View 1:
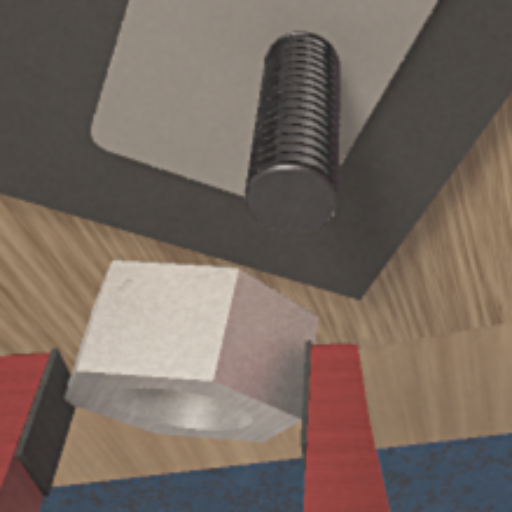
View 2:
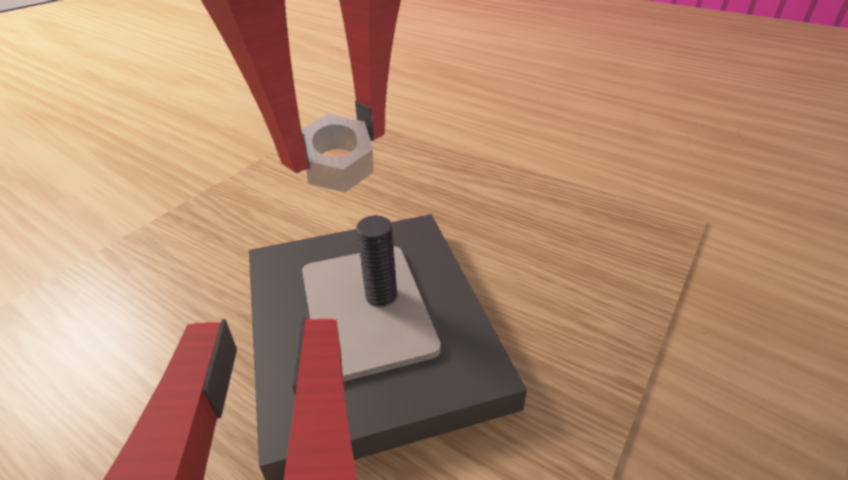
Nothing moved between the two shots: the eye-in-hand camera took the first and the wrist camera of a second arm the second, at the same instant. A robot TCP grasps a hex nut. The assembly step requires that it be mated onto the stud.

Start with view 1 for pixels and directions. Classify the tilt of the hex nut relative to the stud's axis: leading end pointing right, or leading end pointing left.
Right
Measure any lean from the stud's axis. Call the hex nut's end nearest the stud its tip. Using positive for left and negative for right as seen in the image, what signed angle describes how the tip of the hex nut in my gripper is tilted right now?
-4.4°
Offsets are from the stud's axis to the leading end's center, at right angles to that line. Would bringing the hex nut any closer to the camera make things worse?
Yes
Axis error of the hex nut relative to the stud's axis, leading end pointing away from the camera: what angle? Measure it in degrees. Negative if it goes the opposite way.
-17.9
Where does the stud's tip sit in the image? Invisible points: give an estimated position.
(291, 202)
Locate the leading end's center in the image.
(206, 307)
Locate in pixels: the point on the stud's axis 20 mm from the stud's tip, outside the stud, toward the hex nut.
(283, 291)
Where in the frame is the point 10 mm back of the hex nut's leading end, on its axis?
(188, 381)
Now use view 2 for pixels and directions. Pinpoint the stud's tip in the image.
(374, 224)
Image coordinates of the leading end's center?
(337, 164)
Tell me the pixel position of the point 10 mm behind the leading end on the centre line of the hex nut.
(335, 147)
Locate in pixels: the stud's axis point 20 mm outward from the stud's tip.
(369, 185)
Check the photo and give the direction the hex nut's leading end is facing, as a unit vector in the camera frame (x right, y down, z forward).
[-0.07, 0.55, 0.83]
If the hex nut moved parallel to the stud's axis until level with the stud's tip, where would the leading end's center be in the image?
(346, 225)
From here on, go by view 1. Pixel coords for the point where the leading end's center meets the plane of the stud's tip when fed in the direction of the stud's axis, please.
(232, 163)
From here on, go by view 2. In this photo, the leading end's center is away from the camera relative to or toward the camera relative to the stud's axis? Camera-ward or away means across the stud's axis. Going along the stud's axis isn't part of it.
Away
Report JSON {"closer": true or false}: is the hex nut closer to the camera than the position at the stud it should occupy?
{"closer": false}
